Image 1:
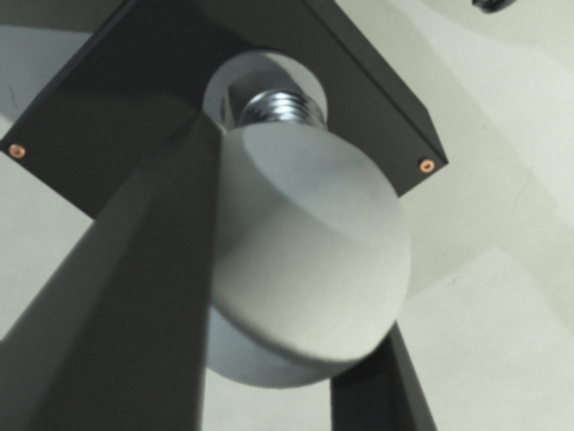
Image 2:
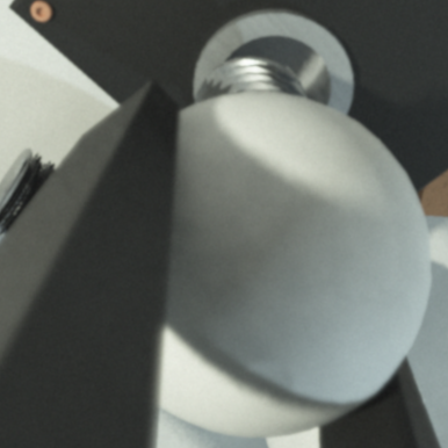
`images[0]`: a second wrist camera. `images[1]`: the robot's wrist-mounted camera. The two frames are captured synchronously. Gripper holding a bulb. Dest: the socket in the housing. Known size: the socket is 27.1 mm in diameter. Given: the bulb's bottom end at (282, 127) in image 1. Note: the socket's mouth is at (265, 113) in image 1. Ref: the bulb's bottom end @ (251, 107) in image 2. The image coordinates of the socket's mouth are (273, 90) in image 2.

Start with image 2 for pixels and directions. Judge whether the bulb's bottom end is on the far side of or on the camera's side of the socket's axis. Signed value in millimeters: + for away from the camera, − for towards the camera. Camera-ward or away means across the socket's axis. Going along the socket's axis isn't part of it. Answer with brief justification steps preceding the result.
Image 2: leading end at (251, 107), socket at (273, 90)
Image 1: leading end at (282, 127), socket at (265, 113)
Let g be the gap along the axis, d the offset away from image 2's camera, and s the offset to the right in image 2
s ≈ -5.4 mm
In image 2 it looks 3.1 mm out along the axis: 0.41 g + 0.91 d + 0.03 s = 3.1
In image 1 it looks 3.6 mm out along the axis: 0.44 g - 0.89 d + 0.15 s = 3.6
Solving: g = 9.0 mm, d = -0.5 mm
Answer: -0.5

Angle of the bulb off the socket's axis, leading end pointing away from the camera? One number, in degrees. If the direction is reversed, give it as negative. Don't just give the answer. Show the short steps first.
If it were straight, the bulb would be seen about 25° from end-on
It's seen about 25° from end-on
Its back end leans 25 - 25 = 0°
Answer: 0
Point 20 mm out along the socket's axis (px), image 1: (262, 145)
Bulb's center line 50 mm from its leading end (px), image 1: (279, 229)
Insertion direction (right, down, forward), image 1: [0.01, -0.58, 0.82]
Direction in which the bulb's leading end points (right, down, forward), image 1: [0.01, -0.58, 0.82]
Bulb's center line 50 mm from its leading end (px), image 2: (257, 233)
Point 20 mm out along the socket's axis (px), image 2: (277, 129)
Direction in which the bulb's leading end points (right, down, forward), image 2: [-0.03, -0.55, 0.84]
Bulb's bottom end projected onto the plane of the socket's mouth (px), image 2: (250, 90)
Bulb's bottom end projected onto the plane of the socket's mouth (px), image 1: (282, 113)
